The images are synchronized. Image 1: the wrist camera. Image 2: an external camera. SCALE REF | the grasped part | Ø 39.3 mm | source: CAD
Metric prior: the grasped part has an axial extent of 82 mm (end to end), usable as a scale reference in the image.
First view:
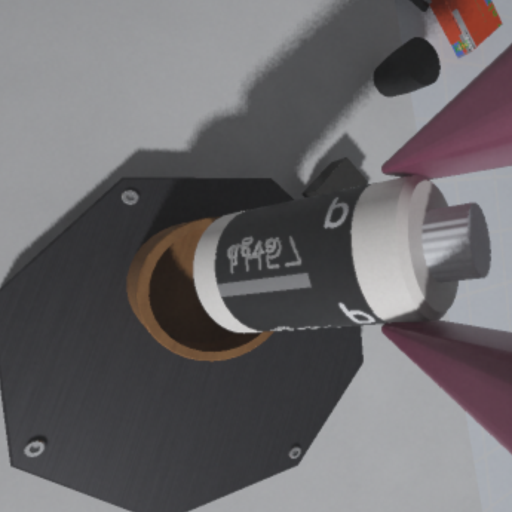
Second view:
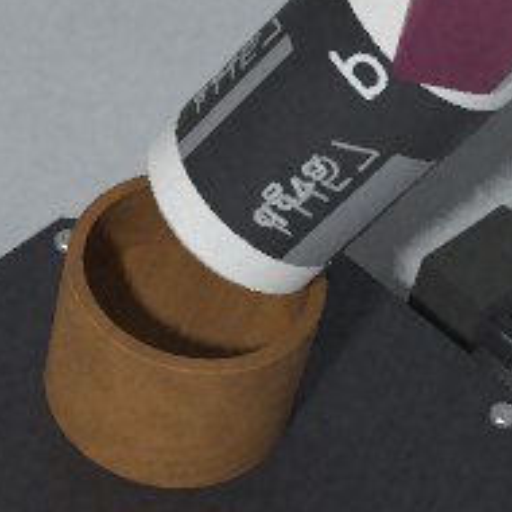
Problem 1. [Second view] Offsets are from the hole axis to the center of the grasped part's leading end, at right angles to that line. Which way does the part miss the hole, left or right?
right

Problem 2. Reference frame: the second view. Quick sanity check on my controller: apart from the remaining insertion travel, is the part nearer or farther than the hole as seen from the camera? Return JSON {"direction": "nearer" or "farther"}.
{"direction": "farther"}

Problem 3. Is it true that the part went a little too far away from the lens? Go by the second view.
Yes

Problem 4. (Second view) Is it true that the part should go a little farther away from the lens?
No

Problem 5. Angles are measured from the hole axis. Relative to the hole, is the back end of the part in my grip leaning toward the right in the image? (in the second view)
Yes

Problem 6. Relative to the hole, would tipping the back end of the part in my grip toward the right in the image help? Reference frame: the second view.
No

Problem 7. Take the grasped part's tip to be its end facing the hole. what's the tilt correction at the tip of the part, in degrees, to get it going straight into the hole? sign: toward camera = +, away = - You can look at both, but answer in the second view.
-12°

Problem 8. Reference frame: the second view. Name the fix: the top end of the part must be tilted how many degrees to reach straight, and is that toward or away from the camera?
12 degrees toward the camera
